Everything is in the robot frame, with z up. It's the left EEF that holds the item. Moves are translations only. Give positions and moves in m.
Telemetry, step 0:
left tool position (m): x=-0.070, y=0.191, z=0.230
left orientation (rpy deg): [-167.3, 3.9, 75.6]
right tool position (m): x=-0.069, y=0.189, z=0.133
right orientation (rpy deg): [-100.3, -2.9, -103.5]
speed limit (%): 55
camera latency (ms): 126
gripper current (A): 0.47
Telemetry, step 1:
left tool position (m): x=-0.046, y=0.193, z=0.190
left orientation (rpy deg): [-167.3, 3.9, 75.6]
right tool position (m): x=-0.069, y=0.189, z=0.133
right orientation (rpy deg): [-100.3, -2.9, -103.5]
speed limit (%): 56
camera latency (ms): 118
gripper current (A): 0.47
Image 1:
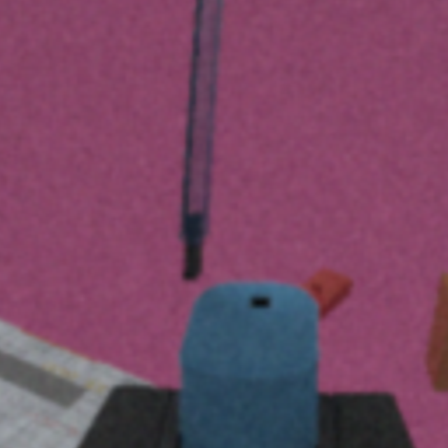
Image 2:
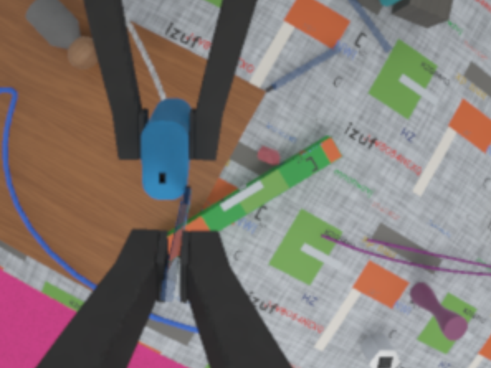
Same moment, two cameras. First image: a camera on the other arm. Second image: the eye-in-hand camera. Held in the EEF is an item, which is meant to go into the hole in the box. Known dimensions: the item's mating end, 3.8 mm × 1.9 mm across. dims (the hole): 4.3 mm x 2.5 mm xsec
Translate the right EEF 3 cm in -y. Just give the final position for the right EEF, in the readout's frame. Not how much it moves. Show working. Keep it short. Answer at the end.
Now at x=-0.069, y=0.189, z=0.133
Move by x=0.000, y=-0.030, z=0.000
x: -0.069 + 0.000 = -0.069
y: 0.189 - 0.030 = 0.159
z: 0.133 + 0.000 = 0.133
So: x=-0.069, y=0.159, z=0.133

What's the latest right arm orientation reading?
[-100.3, -2.9, -103.5]

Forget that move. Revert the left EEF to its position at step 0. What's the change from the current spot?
x=-0.024, y=-0.002, z=0.040
